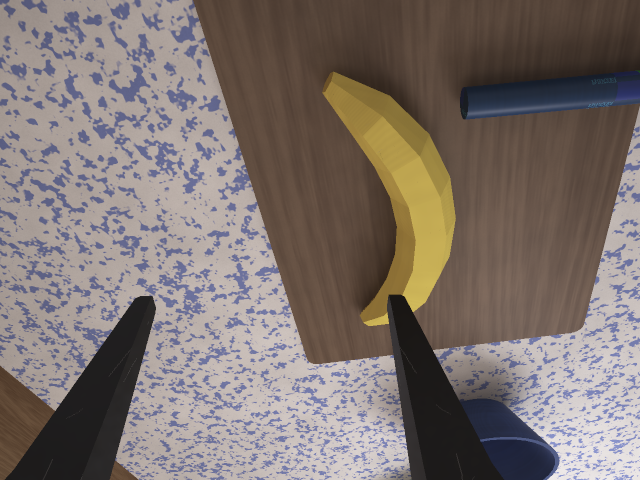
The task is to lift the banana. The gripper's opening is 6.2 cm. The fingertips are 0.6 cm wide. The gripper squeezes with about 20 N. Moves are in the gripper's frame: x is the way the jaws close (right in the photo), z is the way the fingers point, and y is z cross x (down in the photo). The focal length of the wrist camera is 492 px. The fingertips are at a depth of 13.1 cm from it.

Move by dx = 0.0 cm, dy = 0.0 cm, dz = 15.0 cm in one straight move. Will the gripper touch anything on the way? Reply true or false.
true
